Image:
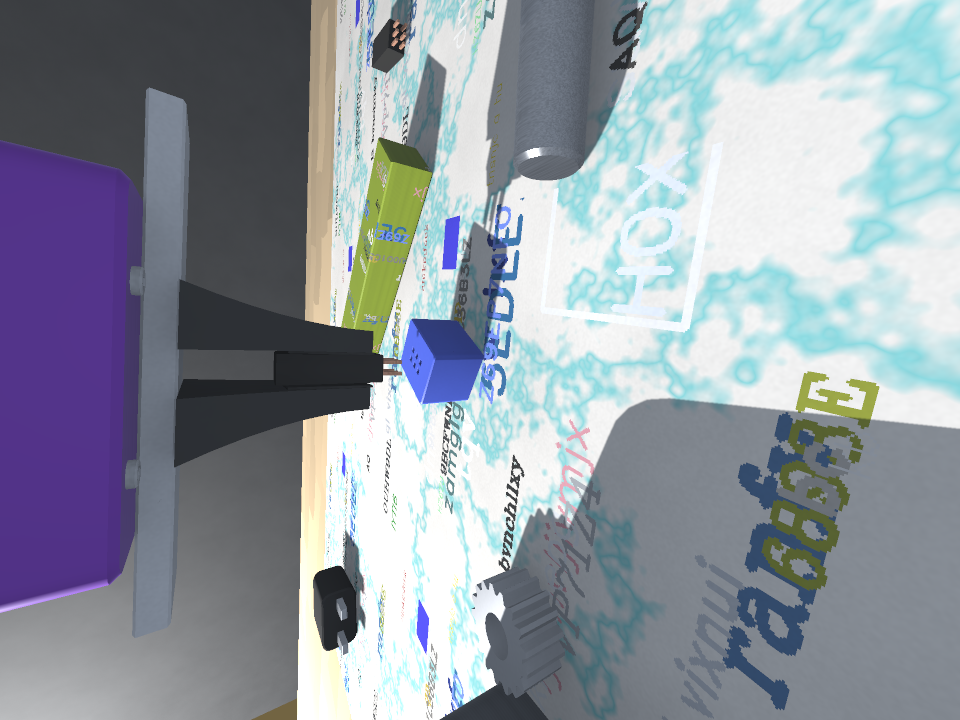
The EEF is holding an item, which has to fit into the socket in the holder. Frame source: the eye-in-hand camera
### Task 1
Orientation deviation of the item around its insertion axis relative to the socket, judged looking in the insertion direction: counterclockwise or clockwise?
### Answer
counterclockwise
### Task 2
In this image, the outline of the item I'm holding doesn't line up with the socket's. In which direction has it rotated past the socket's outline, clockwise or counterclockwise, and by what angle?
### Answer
Counterclockwise, 31°.
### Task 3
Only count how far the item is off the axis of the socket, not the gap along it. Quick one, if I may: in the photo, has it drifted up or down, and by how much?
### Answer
Down, 2 mm
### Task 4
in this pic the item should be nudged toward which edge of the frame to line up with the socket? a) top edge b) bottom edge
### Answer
a
